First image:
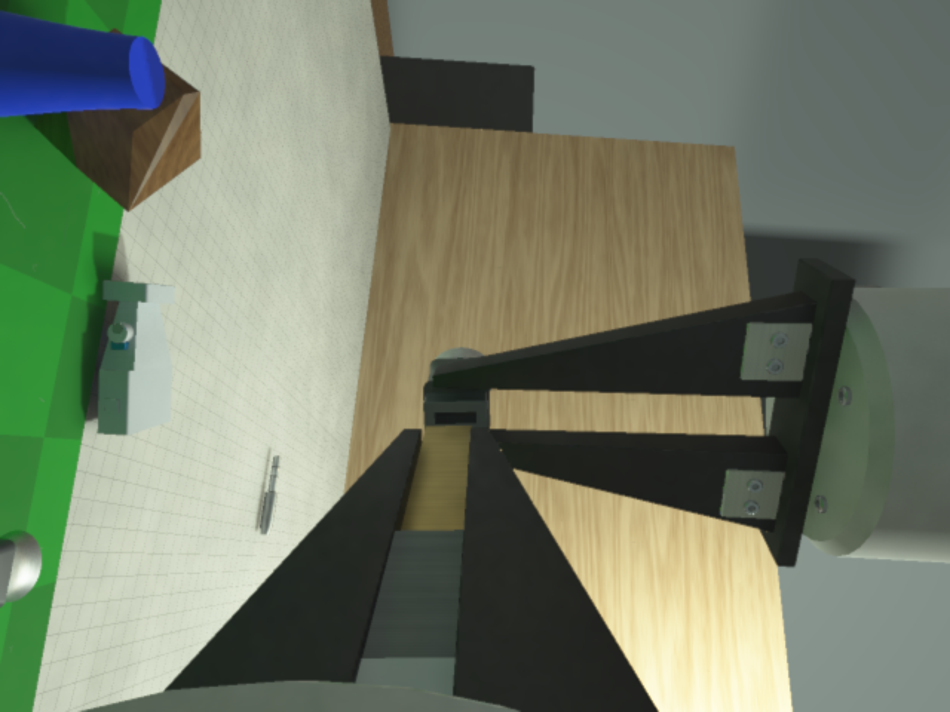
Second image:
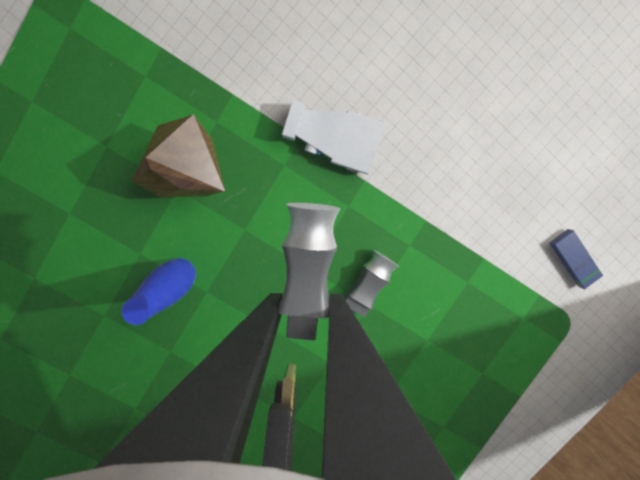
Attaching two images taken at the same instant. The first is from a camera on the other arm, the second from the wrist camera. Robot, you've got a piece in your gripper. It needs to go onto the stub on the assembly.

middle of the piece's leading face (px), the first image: (455, 418)
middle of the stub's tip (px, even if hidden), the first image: (449, 430)
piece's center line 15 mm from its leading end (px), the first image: (457, 400)
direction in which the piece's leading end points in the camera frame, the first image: [-0.02, 0.29, -0.96]
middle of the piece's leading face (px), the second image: (302, 329)
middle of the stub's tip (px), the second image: (290, 370)
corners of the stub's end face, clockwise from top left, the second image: (289, 363), (293, 364), (290, 377), (286, 377)
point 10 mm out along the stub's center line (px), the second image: (292, 346)
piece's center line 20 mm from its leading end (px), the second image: (307, 278)
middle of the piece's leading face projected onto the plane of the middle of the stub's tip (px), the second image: (299, 372)
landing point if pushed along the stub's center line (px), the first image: (452, 442)

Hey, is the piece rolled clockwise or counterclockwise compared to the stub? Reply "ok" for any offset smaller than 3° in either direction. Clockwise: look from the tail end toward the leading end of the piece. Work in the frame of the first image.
ok

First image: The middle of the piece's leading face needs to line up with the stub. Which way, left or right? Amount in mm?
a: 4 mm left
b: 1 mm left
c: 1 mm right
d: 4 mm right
b

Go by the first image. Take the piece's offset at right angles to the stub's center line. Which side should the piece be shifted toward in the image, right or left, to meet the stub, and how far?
Left, 1 mm

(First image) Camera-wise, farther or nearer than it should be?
Farther

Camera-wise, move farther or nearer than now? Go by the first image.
Nearer
